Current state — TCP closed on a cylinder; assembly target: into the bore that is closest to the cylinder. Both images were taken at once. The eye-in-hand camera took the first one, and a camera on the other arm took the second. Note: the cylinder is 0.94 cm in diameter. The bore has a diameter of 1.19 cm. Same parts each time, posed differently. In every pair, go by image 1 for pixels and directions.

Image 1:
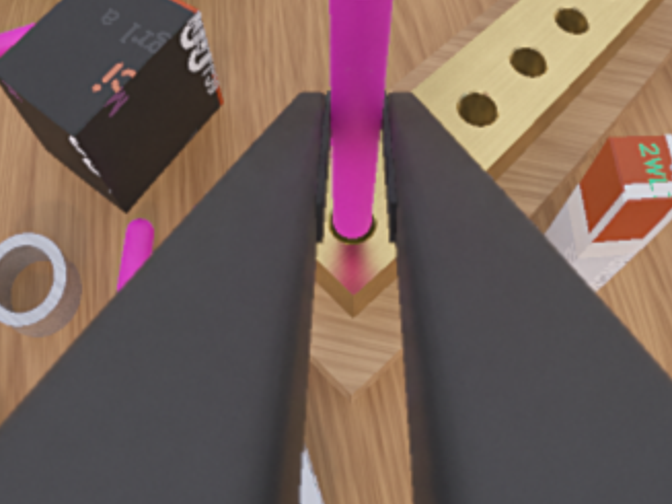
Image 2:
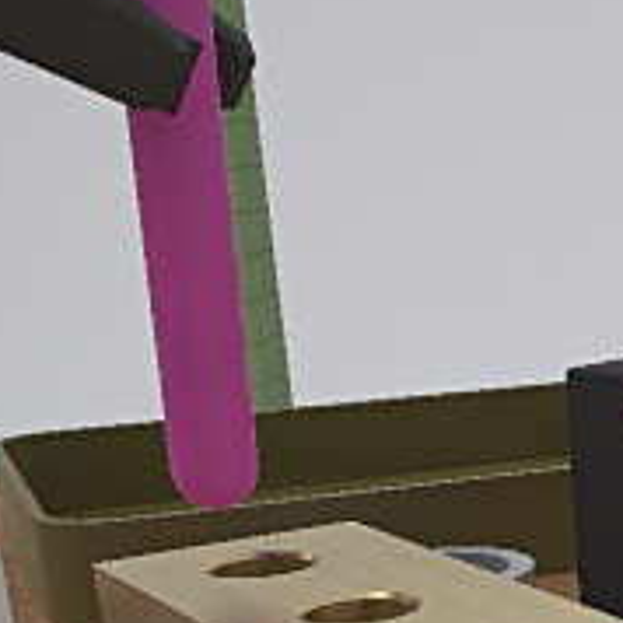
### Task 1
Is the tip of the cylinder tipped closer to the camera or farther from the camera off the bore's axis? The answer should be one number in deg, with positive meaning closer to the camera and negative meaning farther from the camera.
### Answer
2.0

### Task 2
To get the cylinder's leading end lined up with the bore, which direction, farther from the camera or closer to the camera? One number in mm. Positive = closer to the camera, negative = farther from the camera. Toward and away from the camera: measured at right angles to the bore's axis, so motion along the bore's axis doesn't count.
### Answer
-4

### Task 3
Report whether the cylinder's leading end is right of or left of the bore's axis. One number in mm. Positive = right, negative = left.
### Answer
0

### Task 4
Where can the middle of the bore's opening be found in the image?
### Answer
(352, 221)

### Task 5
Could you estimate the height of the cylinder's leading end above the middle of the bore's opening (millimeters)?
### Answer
6 mm

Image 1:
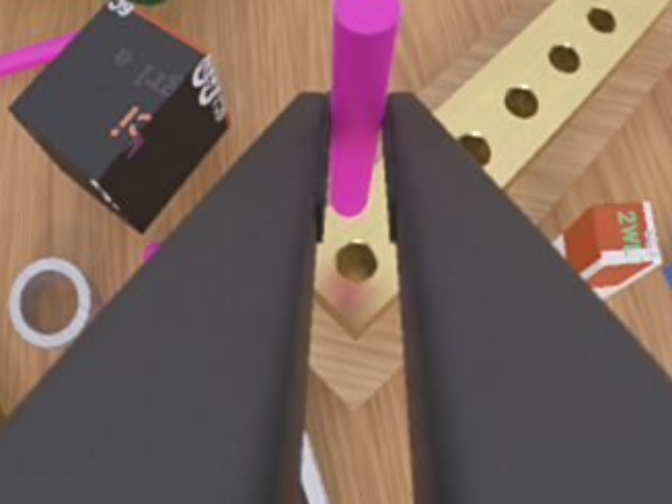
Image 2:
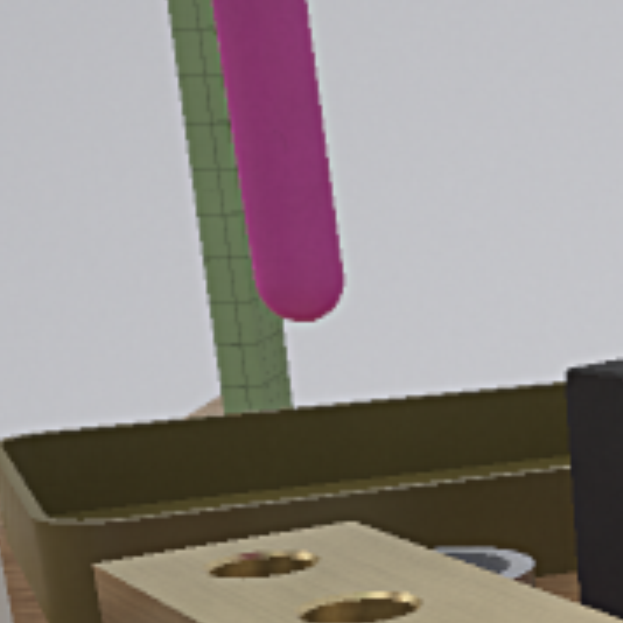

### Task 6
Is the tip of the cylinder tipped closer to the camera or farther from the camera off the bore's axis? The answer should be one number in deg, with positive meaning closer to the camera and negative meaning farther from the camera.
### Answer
-1.2

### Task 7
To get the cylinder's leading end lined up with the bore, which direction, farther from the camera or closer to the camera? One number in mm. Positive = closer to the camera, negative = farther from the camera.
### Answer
7

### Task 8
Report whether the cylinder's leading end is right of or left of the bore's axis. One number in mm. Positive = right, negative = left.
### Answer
-3

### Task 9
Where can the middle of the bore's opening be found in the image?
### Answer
(356, 261)

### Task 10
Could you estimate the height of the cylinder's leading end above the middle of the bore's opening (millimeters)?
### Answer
26 mm

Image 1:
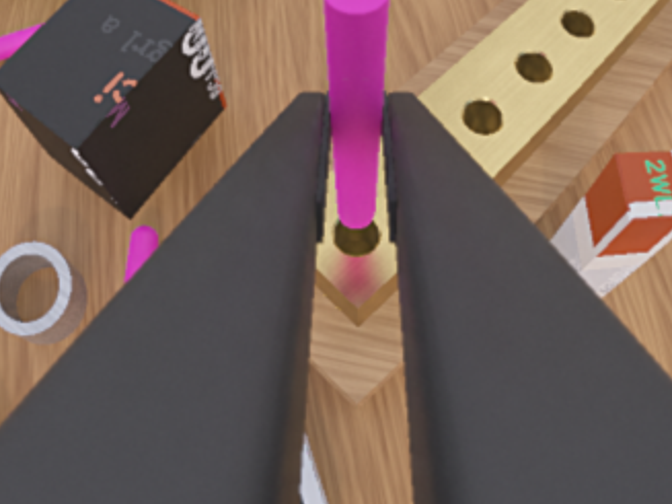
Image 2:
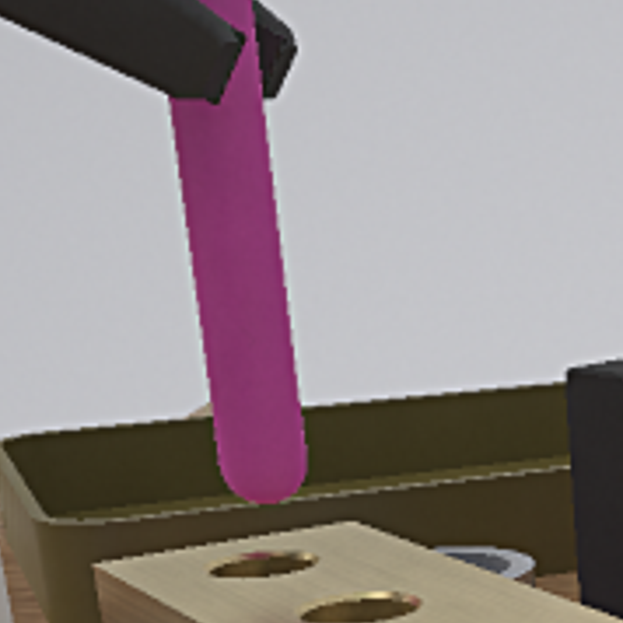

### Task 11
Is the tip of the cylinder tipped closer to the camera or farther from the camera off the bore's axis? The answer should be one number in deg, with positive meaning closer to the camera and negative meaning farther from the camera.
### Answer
0.0

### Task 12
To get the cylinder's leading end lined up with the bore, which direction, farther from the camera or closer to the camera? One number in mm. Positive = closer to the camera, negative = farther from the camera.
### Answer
2

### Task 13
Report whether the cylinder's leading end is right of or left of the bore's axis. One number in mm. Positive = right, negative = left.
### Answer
0

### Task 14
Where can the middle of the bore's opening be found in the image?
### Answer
(356, 233)

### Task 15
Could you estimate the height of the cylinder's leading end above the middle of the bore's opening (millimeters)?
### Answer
7 mm

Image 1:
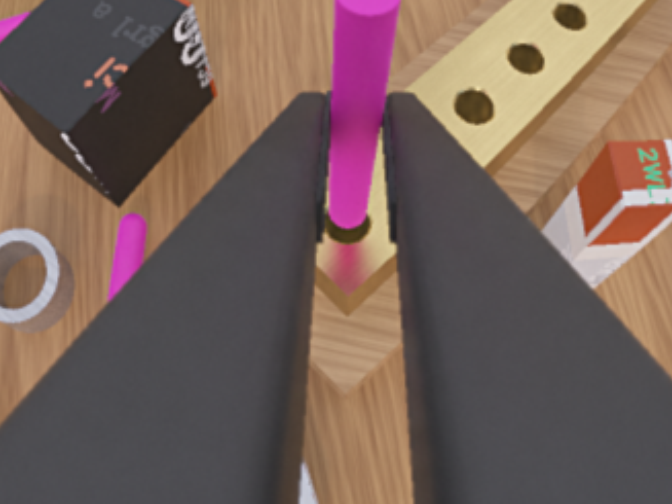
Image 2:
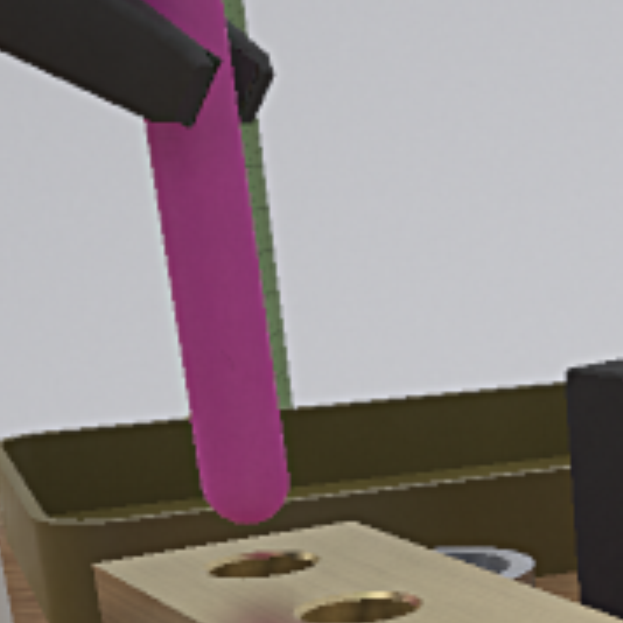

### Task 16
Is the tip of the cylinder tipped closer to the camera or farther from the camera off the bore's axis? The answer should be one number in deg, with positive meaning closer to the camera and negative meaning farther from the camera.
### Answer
-0.1

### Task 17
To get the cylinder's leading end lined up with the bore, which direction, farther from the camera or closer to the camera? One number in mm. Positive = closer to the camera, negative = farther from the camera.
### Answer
-1

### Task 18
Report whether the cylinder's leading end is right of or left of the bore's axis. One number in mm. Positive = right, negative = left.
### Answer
0

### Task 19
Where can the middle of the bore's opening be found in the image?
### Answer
(347, 221)

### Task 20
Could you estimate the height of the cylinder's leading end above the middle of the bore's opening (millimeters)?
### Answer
5 mm
